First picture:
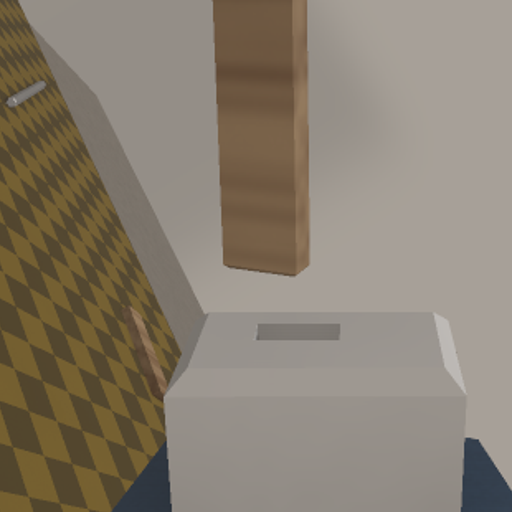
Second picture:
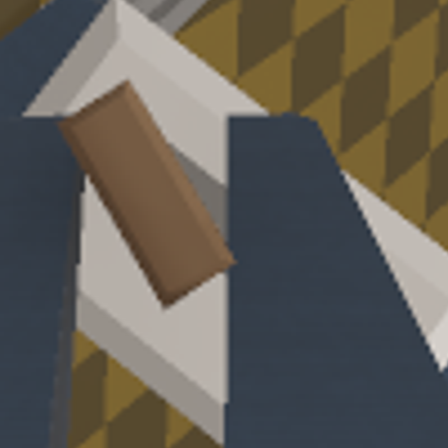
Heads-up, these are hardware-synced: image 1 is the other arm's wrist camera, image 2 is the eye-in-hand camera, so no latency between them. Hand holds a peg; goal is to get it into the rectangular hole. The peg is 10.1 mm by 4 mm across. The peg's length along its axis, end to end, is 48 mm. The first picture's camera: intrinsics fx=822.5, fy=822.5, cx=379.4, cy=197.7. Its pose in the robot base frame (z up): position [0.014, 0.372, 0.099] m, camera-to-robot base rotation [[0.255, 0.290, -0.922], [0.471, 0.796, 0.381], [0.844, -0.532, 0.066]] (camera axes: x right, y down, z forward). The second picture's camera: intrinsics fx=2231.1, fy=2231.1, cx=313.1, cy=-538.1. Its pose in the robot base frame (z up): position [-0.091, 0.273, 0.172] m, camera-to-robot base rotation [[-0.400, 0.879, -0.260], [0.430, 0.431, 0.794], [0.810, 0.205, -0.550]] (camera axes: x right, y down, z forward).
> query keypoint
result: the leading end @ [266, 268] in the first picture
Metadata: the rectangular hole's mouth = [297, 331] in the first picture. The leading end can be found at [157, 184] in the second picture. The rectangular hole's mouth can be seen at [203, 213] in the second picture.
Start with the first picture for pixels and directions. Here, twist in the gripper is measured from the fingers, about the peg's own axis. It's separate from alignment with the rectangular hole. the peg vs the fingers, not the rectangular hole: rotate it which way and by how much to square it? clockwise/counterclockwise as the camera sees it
clockwise, 32°
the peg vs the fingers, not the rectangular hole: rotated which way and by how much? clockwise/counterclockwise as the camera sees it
counterclockwise, 32°
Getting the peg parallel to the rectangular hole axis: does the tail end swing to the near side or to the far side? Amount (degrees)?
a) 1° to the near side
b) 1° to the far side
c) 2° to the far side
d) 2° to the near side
d
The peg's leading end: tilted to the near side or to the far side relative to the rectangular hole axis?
Near side
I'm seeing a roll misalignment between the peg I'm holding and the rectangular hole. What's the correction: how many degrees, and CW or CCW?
21° CCW
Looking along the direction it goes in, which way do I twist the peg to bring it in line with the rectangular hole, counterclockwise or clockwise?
Twist it 21° counterclockwise.
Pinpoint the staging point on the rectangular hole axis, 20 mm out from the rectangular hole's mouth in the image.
[295, 183]
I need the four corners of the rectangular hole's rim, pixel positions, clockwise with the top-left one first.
[257, 323], [340, 323], [339, 340], [253, 340]
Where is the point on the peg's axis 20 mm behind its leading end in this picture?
[262, 111]
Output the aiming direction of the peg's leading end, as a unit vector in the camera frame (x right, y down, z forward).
[-0.01, 0.97, 0.26]
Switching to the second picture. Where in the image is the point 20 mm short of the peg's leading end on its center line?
[153, 187]
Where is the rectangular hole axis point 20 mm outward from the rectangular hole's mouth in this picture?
[198, 229]
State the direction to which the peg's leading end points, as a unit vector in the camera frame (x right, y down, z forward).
[-0.05, 0.30, 0.95]
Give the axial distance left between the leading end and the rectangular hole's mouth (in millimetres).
8.8
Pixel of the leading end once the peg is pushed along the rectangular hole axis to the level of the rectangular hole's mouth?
[162, 180]
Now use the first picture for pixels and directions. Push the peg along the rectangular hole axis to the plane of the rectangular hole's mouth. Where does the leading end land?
[268, 331]
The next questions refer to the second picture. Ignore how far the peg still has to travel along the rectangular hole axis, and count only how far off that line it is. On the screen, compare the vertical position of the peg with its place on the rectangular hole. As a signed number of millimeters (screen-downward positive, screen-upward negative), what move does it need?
+2.3 mm
